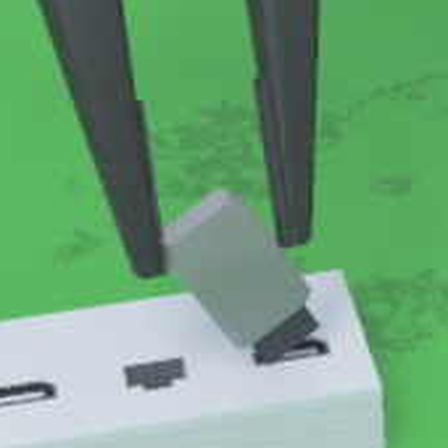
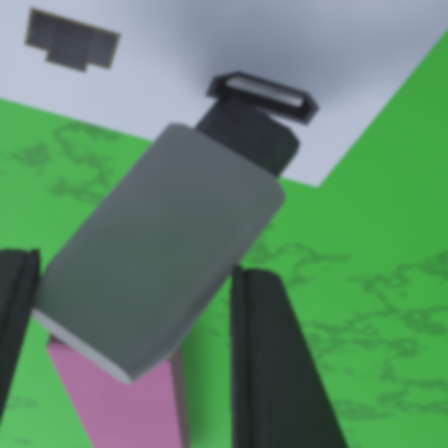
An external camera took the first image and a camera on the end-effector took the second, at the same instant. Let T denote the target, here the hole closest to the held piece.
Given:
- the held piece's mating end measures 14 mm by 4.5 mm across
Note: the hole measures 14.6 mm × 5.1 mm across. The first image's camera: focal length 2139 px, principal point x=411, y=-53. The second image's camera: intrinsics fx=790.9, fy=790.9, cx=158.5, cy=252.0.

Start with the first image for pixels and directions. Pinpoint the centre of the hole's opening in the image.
x=290, y=350
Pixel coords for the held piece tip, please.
x=291, y=341
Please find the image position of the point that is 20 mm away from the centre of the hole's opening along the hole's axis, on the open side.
x=284, y=272
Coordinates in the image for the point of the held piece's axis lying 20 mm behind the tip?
x=247, y=284
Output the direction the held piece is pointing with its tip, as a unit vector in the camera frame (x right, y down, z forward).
[0.42, 0.69, 0.58]
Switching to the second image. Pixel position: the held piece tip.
x=260, y=120
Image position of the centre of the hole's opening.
x=265, y=96
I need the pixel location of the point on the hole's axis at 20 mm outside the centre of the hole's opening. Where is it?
x=252, y=211
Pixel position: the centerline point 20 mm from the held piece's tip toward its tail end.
x=182, y=217
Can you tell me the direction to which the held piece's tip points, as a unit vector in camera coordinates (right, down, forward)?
[0.58, -0.73, 0.37]
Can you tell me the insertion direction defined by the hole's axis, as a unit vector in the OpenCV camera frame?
[0.15, -0.86, 0.48]
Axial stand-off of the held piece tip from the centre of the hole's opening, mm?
3 mm
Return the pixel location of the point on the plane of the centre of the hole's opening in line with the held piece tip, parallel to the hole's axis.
x=262, y=102
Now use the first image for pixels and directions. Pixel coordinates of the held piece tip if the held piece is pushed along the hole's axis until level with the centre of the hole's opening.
x=292, y=354
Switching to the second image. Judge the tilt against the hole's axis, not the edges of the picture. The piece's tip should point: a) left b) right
a
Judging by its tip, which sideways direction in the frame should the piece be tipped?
Left
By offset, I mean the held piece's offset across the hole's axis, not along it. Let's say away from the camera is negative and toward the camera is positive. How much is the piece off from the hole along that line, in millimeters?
-1 mm
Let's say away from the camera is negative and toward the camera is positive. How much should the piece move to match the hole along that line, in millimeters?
+1 mm
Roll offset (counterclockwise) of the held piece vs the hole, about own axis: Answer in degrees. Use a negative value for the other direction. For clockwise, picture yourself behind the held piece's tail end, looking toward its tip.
+13
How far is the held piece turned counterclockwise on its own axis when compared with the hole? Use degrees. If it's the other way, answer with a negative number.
+13
